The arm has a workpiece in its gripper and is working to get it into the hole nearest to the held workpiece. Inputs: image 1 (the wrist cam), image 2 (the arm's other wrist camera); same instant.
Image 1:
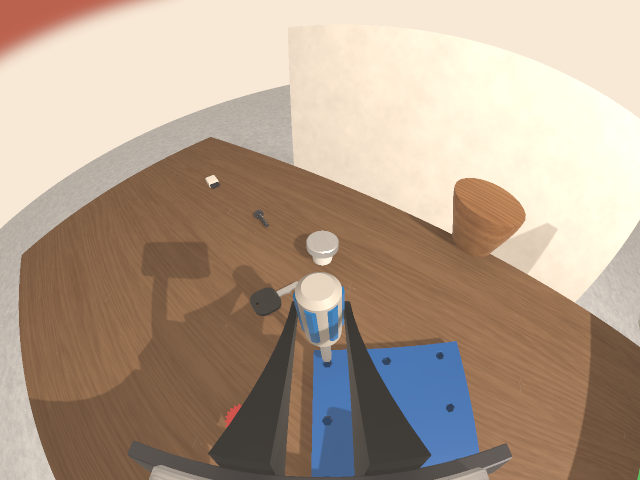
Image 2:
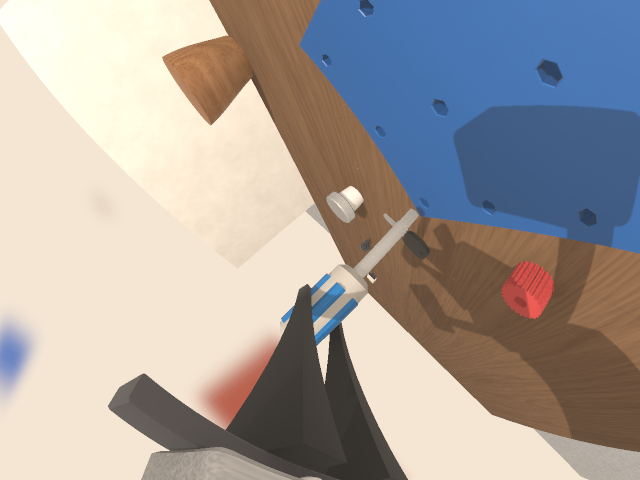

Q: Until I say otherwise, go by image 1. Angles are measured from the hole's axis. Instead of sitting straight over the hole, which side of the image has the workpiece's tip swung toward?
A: Right
